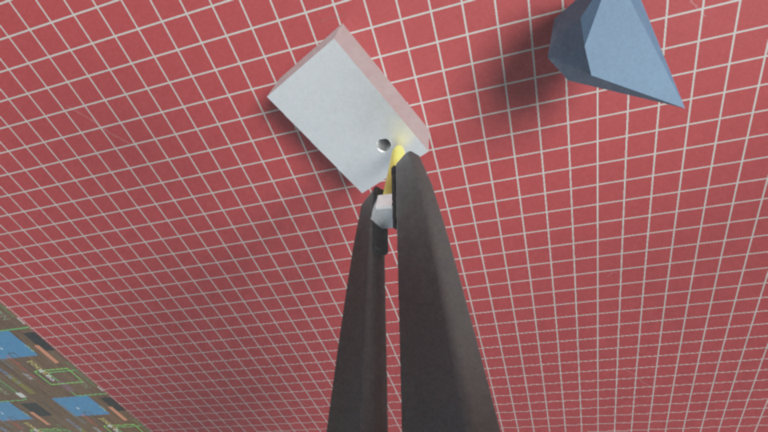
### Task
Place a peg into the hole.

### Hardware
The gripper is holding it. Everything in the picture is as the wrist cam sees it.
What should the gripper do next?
Shift the peg 5.0 mm left. Then guide it straight in.
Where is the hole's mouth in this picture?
(384, 145)
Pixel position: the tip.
(399, 149)
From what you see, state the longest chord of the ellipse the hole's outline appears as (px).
14
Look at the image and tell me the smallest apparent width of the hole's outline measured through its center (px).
12
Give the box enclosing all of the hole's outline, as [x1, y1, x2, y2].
[377, 139, 391, 151]
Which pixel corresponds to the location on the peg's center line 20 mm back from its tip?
(392, 182)
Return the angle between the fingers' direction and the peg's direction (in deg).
9
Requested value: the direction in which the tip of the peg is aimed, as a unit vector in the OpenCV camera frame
[0.11, -0.59, 0.80]
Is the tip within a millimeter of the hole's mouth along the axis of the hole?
Yes
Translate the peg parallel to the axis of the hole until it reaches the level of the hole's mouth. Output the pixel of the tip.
(399, 148)
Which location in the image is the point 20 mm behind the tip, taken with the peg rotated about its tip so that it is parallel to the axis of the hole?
(394, 184)
